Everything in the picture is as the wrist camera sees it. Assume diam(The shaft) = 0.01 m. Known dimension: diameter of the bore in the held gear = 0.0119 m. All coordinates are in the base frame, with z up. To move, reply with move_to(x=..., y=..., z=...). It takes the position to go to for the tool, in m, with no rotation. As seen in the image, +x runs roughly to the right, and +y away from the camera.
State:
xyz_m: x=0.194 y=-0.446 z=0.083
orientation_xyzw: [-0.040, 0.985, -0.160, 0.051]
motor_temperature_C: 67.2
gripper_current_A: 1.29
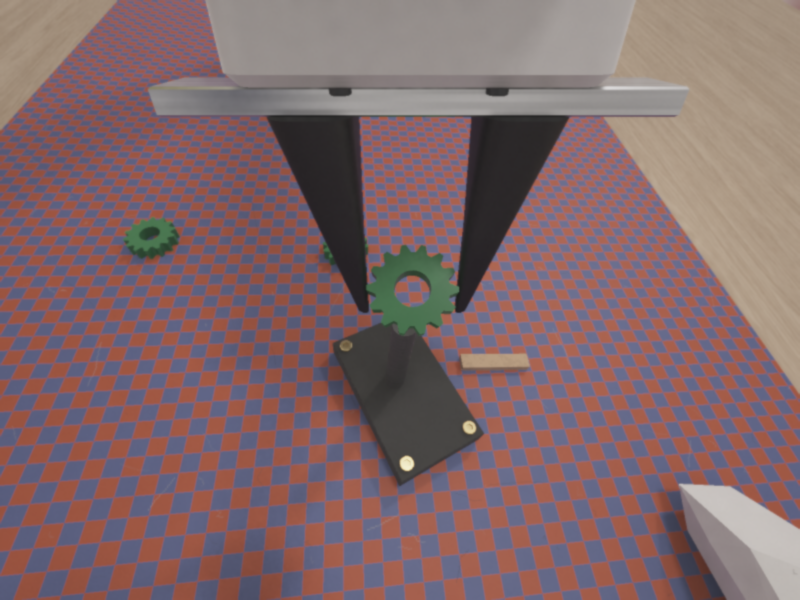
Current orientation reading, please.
[-0.040, 0.985, -0.160, 0.051]
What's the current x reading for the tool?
0.194
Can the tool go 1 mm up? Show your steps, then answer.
Now at x=0.194 y=-0.446 z=0.083
Move by x=0.000 y=0.000 z=0.001
x: 0.194 + 0.000 = 0.194
y: -0.446 + 0.000 = -0.446
z: 0.083 + 0.001 = 0.084
Final answer: move_to(x=0.194, y=-0.446, z=0.084)
